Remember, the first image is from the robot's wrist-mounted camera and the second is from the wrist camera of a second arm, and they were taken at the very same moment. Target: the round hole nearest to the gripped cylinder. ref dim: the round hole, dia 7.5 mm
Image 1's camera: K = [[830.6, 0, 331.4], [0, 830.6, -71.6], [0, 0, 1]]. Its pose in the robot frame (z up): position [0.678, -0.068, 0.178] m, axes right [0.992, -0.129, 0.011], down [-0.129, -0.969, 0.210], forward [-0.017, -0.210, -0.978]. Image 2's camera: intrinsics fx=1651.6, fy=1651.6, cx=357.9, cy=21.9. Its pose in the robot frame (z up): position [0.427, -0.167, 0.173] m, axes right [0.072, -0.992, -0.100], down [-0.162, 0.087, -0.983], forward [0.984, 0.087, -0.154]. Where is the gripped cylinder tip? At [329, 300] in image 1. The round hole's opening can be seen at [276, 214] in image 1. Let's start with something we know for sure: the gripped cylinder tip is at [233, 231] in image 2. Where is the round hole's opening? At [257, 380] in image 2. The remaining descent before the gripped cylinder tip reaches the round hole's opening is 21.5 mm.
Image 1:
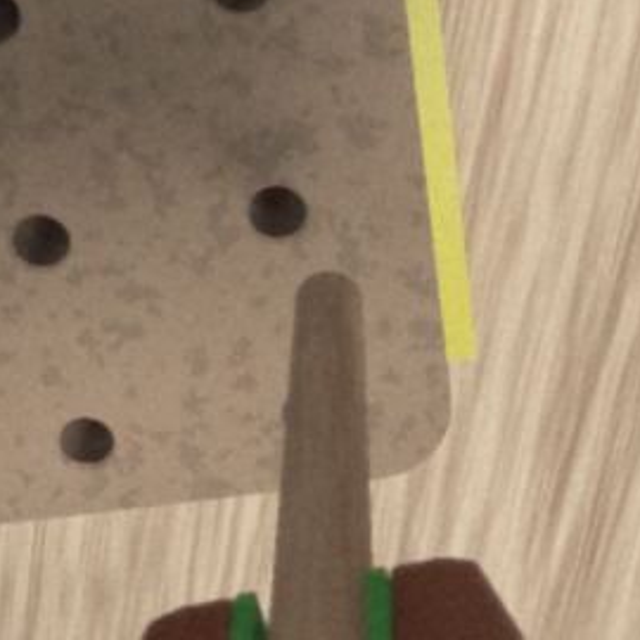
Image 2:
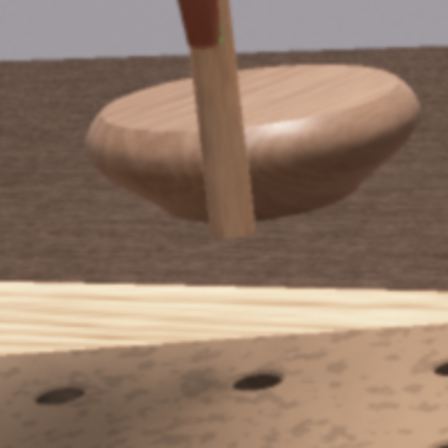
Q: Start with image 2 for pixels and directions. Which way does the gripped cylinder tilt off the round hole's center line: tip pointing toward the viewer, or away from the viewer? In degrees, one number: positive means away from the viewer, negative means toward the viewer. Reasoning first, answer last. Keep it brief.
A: Tip at [233, 231]
20 mm back along its center line: [218, 106]
If it were straight, that would be at [218, 105]
The difference has a component of 0.6 px toward the viewer
At about 1.28 px/mm, that's 0.6 / 1.28 = 0.5 mm
Its rear end leans asin(0.5 / 20) = 1° that way, so its tip points away from the viewer
Answer: 1
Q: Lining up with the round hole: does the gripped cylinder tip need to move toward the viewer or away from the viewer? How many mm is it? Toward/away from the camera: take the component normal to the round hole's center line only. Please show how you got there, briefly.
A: Image 2: tip at [233, 231], round hole at [257, 380]
Image 1: tip at [329, 300], round hole at [276, 214]
Let g be the gap along the axis, d the offset away from image 2's camera, and s the offset to the right in image 2
s ≈ -1.0 mm
In image 2 it looks 22.7 mm out along the axis: 0.94 g + 0.35 d = 22.7
In image 1 it looks 6.2 mm across the axis (right is positive): 0.92 d + 0.4 s = 6.2
Solving: g = 21.5 mm, d = 7.2 mm
Answer: 7.2 mm toward
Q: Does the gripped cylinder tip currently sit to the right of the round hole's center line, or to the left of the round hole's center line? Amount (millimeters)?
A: 1.0 mm left
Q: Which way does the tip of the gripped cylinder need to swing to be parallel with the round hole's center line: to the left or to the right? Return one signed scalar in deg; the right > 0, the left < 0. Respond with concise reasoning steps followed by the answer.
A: Tip at [233, 231]
20 mm back along its center line: [218, 106]
If it were straight, that would be at [218, 105]
The difference has a component of 0.2 px to the right
At about 6.59 px/mm, that's 0.2 / 6.59 = 0.0 mm
Its rear end leans asin(0.0 / 20) = 0° that way
Answer: 0
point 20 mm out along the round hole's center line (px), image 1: [266, 318]
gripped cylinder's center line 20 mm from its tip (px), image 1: [325, 467]
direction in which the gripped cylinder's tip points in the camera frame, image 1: [0.01, -0.22, 0.98]
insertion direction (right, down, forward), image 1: [-0.01, -0.21, 0.98]
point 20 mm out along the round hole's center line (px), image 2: [242, 253]
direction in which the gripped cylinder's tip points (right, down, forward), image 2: [0.10, 0.98, 0.18]
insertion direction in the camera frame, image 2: [0.10, 0.98, 0.15]
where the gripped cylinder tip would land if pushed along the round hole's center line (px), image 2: [248, 364]
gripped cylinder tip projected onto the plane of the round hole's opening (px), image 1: [327, 191]
